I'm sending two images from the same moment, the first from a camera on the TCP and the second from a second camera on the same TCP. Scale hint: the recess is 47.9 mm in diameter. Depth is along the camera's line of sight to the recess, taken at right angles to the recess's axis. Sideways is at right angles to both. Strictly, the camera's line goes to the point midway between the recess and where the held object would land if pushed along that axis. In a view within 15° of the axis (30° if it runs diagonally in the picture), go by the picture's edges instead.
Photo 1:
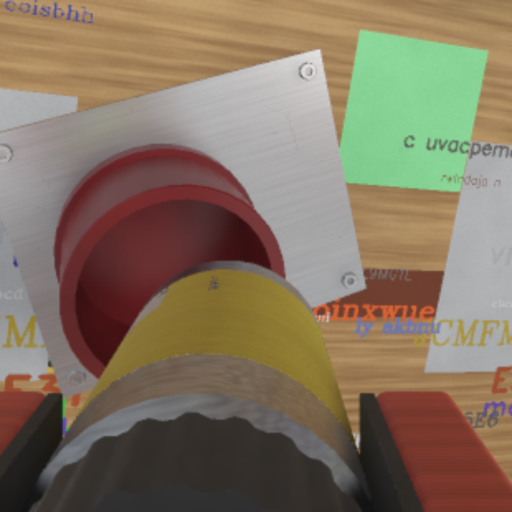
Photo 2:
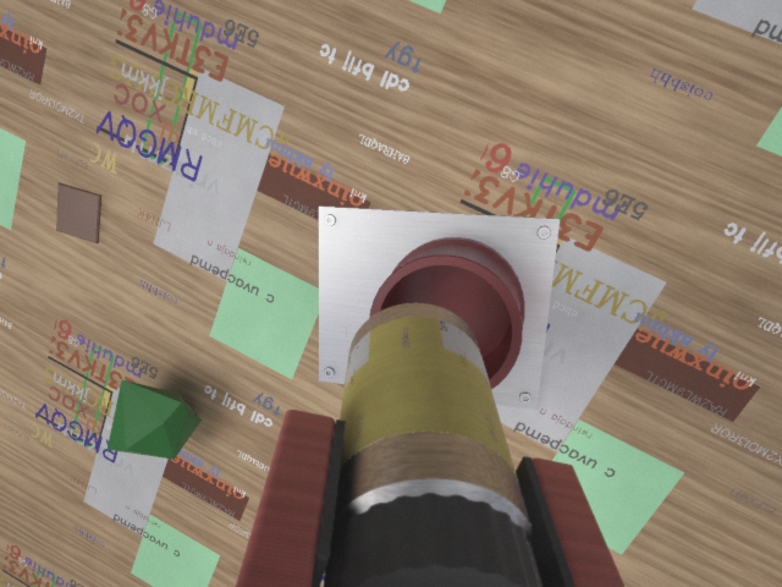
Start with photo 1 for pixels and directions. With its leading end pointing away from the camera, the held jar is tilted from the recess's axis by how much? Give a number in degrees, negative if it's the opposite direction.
15

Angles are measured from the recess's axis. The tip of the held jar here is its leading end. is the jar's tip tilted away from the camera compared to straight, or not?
yes

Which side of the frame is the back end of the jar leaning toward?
Left

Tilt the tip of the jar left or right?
Left
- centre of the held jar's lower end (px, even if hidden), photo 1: [227, 354]
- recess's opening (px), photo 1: [178, 294]
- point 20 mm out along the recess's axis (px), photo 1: [193, 336]
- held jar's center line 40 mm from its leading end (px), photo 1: [213, 464]
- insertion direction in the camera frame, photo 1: [-0.28, -0.17, 0.94]
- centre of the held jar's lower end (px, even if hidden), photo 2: [413, 356]
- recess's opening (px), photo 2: [442, 331]
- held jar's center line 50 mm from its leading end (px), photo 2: [424, 497]
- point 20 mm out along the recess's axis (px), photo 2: [435, 350]
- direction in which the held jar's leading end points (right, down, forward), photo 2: [0.00, -0.46, 0.89]
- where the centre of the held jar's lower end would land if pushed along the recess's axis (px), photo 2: [428, 327]
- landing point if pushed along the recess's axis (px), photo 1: [199, 291]

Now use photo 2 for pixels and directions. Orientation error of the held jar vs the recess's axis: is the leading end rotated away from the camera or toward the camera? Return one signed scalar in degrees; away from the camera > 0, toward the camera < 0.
-9
